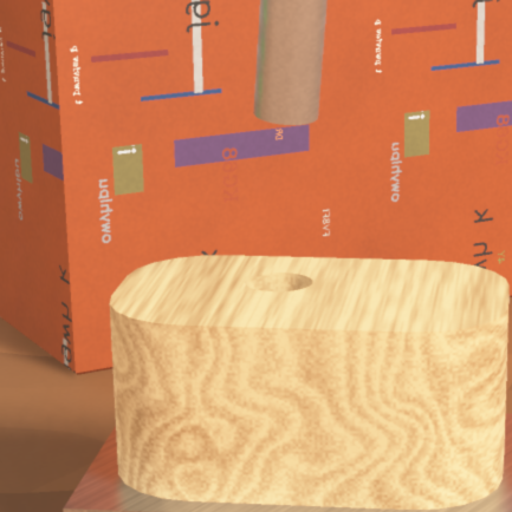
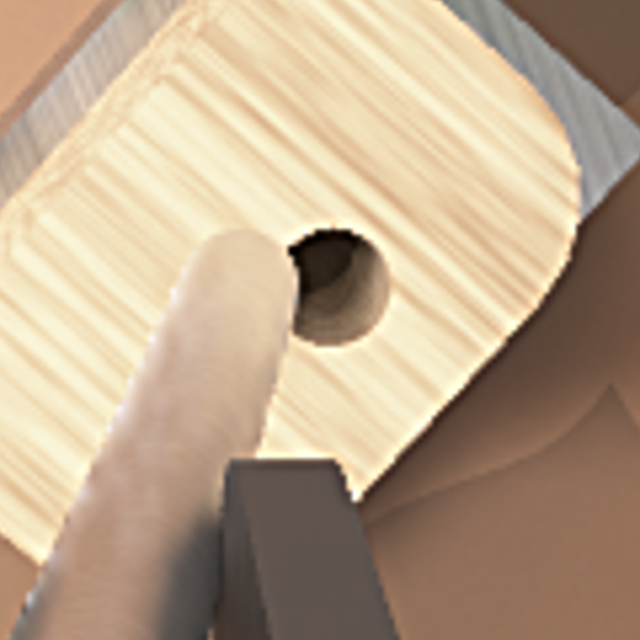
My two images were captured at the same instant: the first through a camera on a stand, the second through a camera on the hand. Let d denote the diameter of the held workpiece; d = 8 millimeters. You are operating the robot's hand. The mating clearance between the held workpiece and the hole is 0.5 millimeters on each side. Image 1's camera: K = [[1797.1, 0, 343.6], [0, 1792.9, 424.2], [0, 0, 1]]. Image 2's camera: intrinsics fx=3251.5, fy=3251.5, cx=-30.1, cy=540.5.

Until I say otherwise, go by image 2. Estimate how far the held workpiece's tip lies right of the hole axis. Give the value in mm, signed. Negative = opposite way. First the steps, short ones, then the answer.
Tip at x=239, y=287, hole at x=331, y=287
Gap along the axis ≈ 24.2 mm
Pushed straight in, it lands at x=213, y=230
Its miss has a component of 119.6 px left
Scale that way ≈ 13.46 px/mm
Offset = 119.6 / 13.46 = 8.9 mm
=> -8.9

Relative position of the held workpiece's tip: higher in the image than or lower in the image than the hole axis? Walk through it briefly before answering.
Tip at x=239, y=287, hole at x=331, y=287
Gap along the axis ≈ 24.2 mm
Pushed straight in, it lands at x=213, y=230
Its miss has a component of 57.7 px up in the image
Scale that way ≈ 13.32 px/mm
Offset = 57.7 / 13.32 = 4.3 mm
=> higher

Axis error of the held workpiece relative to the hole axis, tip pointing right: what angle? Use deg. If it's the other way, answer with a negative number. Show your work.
Tip at x=239, y=287
50 mm back along its center line: x=177, y=457
If it were straight, that would be at x=316, y=457
The difference has a component of 137.7 px left
At about 19.18 px/mm, that's 137.7 / 19.18 = 7.2 mm
Its tail end leans asin(7.2 / 50) = 8° that way, so its tip points right
=> 8

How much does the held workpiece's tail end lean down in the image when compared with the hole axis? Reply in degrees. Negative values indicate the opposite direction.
0

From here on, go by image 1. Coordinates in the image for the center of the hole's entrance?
x=279, y=282

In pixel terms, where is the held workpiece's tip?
x=285, y=114

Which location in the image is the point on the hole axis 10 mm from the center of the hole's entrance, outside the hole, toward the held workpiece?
x=277, y=208

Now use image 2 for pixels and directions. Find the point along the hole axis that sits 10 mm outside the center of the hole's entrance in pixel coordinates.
x=346, y=312

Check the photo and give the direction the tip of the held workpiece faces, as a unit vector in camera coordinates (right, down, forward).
[0.14, -0.25, 0.96]

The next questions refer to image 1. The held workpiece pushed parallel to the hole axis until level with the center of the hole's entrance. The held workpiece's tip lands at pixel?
x=288, y=303
